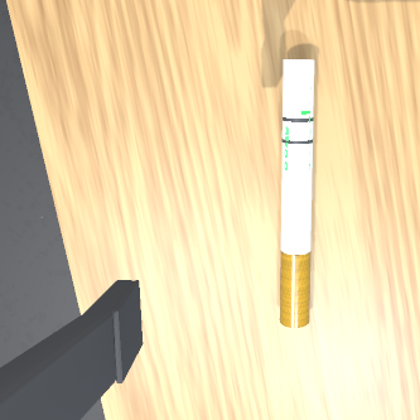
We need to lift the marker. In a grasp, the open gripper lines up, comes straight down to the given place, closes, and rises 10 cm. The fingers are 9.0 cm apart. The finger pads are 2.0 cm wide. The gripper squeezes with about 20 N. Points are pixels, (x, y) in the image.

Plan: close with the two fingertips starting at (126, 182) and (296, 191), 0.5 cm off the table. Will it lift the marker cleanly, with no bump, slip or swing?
No.
